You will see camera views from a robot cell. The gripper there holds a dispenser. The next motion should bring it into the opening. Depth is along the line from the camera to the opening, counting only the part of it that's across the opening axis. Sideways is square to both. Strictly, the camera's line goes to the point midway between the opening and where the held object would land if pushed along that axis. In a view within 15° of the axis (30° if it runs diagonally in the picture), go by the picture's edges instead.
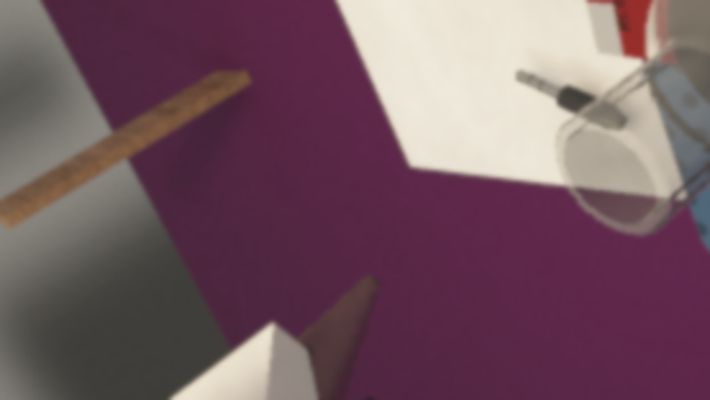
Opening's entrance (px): [608, 177]
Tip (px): [374, 279]
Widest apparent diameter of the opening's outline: 114 px
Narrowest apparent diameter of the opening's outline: 69 px
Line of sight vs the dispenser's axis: 76.1 degrees
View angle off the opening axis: 53.0 degrees
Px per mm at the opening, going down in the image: 8.5
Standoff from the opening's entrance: 25.2 mm
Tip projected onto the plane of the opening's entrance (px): [509, 176]
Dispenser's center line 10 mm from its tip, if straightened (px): [314, 325]
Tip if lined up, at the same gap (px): [461, 296]

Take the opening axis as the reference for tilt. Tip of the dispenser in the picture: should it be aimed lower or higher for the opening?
lower

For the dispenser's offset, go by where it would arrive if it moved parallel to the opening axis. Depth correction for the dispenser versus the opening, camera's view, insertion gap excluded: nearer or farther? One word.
nearer

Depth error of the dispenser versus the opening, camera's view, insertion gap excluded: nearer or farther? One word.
farther
